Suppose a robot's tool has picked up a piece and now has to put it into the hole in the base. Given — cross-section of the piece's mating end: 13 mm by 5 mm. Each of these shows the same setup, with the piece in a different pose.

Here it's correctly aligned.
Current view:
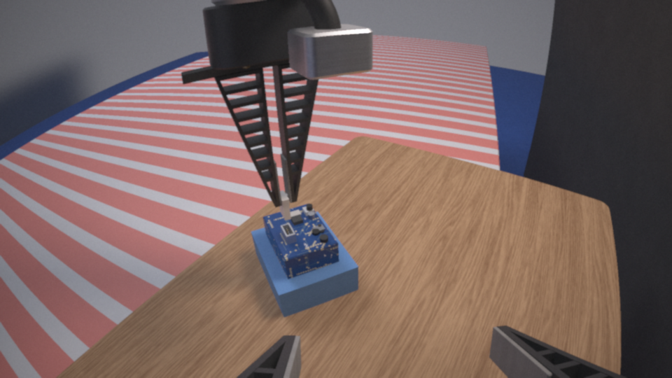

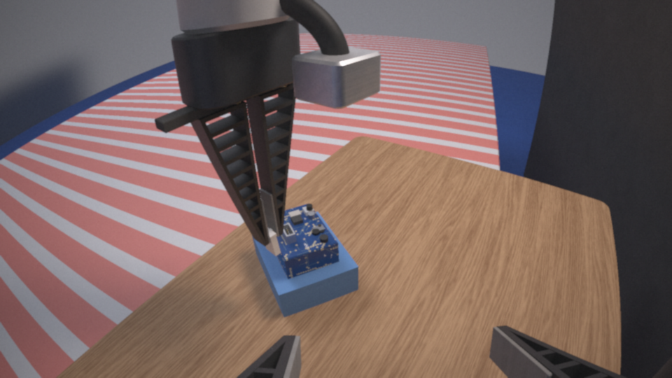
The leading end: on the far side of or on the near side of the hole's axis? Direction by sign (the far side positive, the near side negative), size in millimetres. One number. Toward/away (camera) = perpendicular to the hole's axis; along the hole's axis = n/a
-27.5
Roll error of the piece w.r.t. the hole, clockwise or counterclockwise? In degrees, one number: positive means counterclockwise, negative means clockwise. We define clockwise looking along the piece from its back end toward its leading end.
19
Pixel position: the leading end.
(273,251)

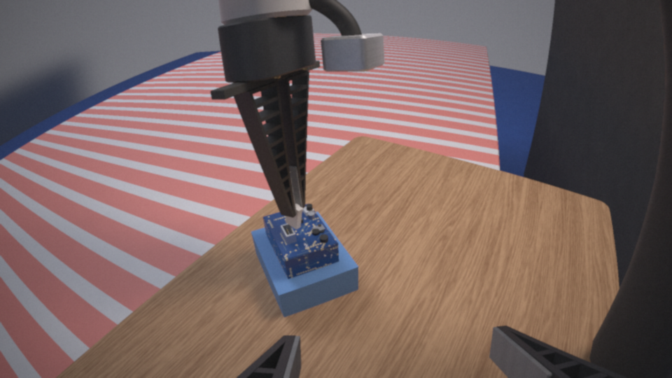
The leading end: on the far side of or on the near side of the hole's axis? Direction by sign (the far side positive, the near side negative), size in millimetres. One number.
3.6
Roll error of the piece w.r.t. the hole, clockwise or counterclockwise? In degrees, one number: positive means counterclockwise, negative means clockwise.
26
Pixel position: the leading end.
(292,225)

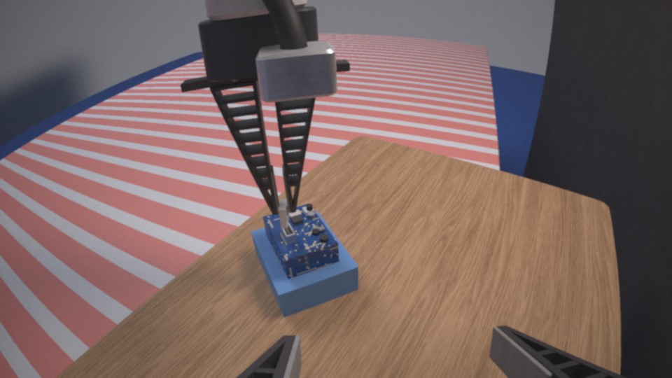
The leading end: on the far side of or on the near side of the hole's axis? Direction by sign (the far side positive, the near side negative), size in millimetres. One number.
-0.4
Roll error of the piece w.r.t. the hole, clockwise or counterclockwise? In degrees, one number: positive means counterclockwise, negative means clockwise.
-26
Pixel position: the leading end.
(285,223)

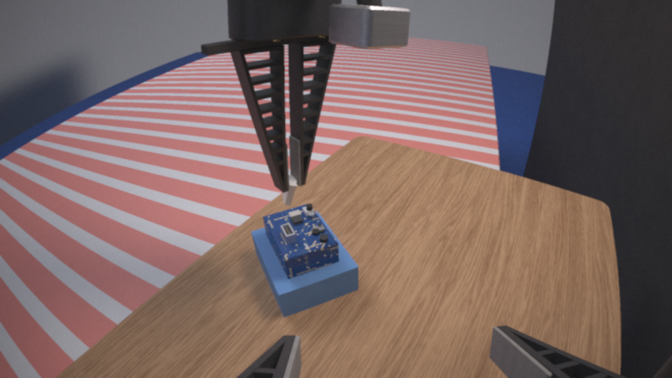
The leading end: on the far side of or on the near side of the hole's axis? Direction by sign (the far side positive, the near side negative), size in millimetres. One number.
0.6
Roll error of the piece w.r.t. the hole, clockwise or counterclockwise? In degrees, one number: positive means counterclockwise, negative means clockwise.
-10
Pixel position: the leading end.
(286,200)
